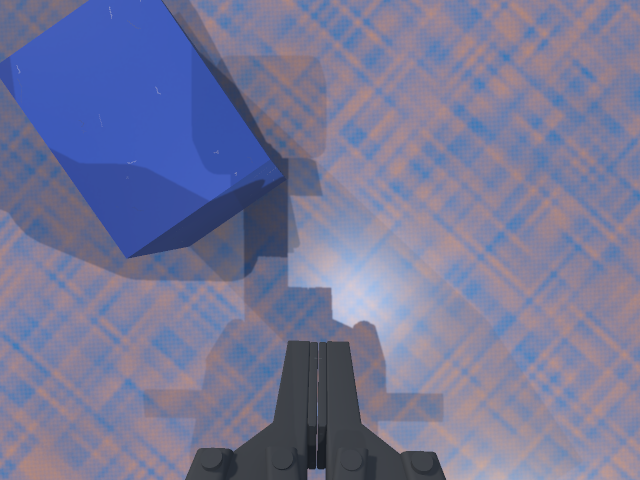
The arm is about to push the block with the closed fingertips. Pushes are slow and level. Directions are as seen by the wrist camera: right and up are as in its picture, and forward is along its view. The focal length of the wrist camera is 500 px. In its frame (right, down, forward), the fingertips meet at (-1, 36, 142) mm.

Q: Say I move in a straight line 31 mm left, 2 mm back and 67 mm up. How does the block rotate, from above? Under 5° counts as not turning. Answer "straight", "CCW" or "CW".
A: CCW
